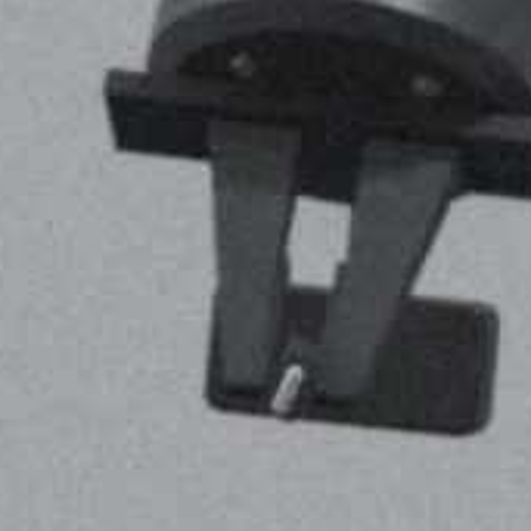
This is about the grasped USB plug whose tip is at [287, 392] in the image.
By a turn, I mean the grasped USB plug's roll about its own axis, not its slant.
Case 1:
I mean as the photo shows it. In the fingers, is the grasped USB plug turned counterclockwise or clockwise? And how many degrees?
Clockwise, 18°
